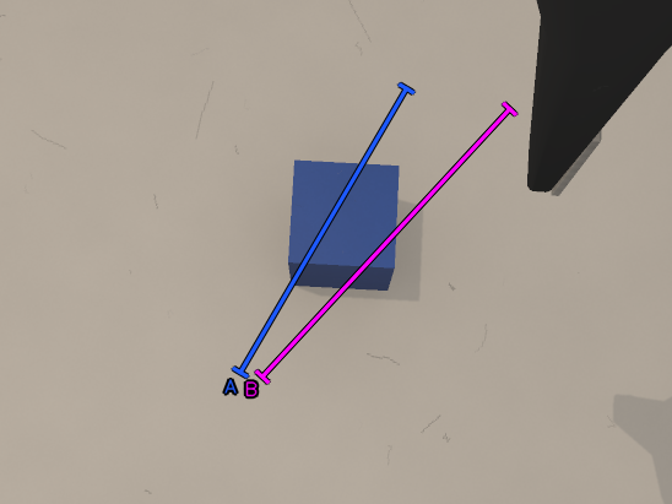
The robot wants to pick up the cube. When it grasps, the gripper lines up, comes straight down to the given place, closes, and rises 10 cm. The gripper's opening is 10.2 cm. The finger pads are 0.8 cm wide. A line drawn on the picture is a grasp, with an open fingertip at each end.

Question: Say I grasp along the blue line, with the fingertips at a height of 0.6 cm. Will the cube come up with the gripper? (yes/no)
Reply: yes
